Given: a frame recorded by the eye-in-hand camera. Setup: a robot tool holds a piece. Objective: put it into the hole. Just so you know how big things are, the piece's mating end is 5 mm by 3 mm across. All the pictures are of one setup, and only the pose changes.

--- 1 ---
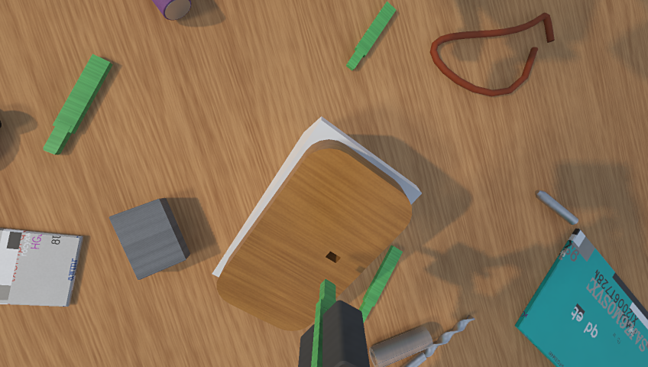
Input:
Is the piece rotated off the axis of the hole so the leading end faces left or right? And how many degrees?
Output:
1° right
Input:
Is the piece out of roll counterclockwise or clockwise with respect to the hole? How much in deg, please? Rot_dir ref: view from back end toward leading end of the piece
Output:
0°

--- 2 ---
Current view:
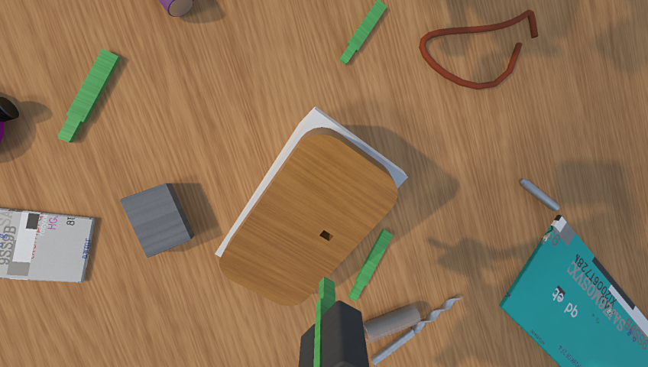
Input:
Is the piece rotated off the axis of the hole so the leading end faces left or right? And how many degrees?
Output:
0°
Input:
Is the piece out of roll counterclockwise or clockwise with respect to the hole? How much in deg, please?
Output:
0°
